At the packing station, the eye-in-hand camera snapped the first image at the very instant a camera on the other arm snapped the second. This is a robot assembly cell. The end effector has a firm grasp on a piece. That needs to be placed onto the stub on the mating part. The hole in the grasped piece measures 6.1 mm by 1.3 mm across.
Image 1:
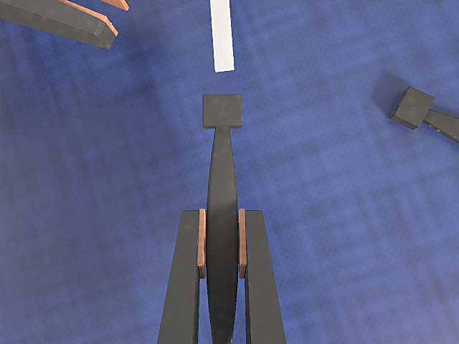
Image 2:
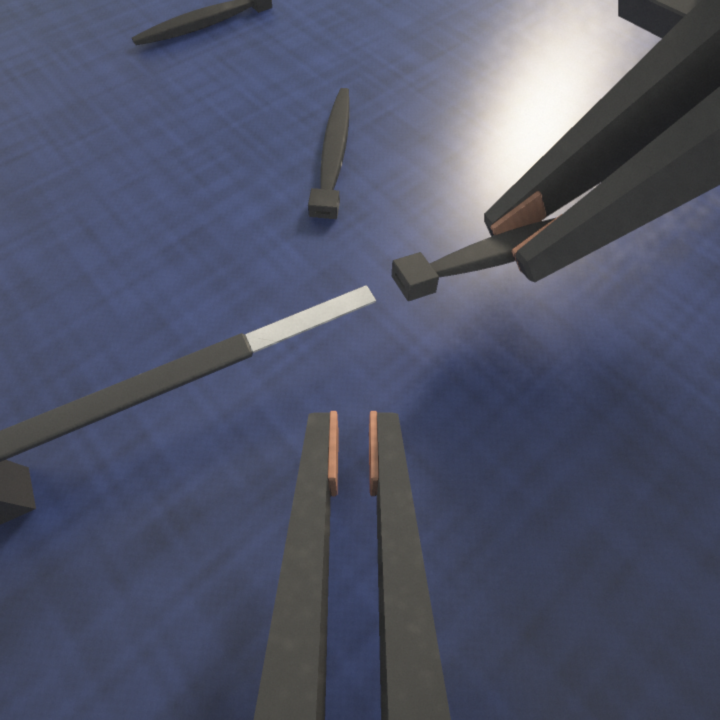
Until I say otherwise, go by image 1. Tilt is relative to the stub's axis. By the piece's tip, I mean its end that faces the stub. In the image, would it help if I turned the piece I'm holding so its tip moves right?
No
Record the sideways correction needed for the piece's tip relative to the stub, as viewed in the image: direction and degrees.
Left, 4°
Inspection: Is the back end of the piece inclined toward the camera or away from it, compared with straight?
The back end is inclined 2° away from the camera.
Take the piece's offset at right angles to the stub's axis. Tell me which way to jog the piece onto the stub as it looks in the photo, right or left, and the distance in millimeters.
Right, 1.3 millimeters
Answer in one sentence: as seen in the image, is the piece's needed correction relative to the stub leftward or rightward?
Its needed correction is rightward.
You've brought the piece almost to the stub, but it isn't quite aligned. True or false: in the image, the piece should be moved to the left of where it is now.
False
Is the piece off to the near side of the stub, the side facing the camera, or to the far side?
near
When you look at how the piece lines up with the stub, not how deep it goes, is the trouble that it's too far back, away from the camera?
No
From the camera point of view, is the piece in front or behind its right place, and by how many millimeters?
In front, 2.0 mm
